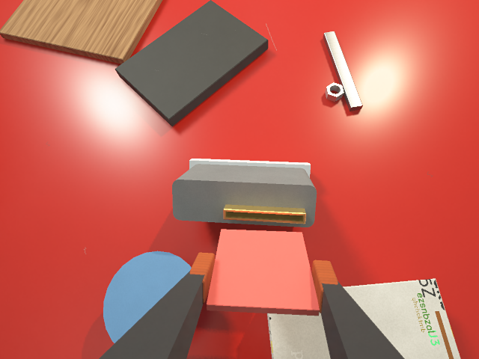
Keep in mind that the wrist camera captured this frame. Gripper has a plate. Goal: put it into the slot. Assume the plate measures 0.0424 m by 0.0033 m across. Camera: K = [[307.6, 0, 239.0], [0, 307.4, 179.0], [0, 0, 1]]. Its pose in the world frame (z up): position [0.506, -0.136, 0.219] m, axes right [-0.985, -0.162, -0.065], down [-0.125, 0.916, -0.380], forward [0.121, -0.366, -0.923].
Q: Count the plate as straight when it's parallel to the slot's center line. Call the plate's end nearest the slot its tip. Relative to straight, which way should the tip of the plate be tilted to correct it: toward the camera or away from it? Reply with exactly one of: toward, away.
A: away

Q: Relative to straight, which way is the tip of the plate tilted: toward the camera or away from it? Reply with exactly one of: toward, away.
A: toward

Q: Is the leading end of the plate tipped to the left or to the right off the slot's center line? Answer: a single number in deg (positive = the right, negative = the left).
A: -3

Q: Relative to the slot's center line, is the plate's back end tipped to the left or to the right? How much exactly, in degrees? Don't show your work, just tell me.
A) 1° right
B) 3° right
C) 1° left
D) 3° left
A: B

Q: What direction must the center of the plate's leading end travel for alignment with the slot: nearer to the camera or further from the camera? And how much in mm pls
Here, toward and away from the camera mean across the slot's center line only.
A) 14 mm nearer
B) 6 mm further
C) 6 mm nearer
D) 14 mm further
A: C

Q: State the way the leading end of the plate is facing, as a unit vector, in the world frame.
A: [0.11, -0.72, -0.69]

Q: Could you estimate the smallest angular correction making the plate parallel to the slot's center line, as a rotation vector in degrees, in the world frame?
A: [11, 3, -1]

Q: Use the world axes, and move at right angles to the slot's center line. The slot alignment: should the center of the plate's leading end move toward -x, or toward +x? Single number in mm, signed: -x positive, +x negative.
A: +1

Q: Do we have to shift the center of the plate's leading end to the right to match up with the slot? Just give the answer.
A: yes
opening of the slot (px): (264, 216)
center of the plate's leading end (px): (261, 233)
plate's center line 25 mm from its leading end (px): (261, 264)
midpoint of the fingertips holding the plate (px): (262, 266)
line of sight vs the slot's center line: 20°
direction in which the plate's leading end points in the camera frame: [0.05, -0.41, 0.91]
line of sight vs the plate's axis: 34°
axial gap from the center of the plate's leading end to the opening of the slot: 9 mm
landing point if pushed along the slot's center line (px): (261, 226)
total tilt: 11°
